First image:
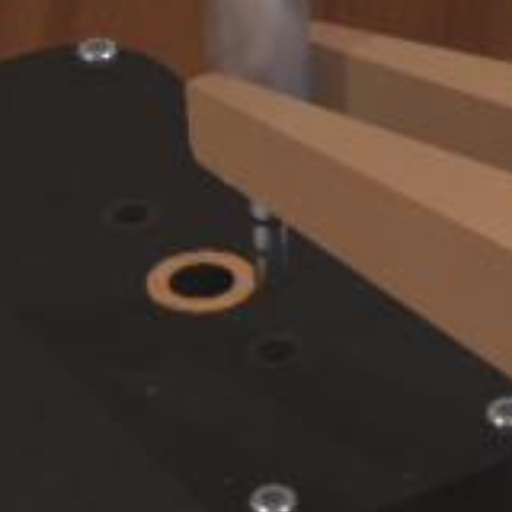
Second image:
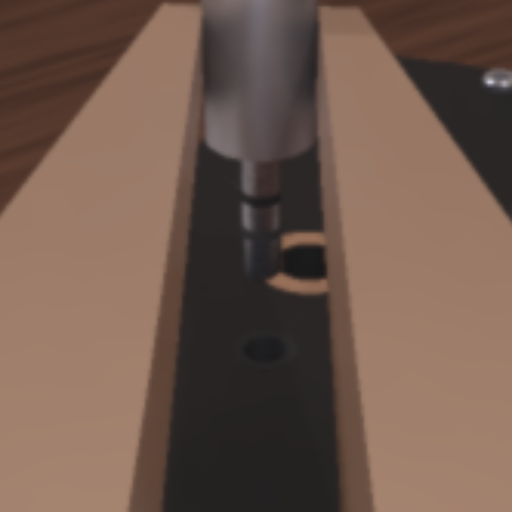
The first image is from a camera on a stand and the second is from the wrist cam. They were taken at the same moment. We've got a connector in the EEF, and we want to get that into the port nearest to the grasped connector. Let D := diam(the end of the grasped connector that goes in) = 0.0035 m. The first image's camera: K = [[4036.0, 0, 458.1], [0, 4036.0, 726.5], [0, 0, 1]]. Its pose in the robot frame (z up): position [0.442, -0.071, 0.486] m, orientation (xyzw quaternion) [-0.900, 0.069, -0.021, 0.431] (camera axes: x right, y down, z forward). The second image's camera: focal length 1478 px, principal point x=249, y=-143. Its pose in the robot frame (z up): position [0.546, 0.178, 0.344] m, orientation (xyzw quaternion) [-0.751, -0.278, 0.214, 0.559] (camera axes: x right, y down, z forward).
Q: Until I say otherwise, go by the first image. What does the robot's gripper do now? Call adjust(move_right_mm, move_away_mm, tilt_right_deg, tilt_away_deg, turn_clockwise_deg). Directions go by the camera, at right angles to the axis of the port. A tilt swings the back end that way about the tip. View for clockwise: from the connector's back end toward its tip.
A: adjust(0.1, 0.1, 0, 0, 0)

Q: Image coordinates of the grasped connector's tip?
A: x=271, y=284

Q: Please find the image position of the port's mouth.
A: x=276, y=351

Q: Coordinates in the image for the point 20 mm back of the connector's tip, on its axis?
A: x=261, y=108

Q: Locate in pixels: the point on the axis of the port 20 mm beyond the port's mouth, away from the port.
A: x=266, y=179

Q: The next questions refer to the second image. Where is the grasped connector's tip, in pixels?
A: x=262, y=273

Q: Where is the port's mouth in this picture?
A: x=265, y=349

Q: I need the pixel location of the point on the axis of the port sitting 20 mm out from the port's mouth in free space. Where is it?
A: x=263, y=154

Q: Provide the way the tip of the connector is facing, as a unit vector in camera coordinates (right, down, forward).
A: [0.01, 0.96, 0.28]

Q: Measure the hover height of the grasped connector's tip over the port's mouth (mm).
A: 8

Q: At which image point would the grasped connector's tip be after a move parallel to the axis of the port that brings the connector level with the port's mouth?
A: x=263, y=349

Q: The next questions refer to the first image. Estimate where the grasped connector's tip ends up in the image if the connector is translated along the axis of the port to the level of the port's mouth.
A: x=275, y=352
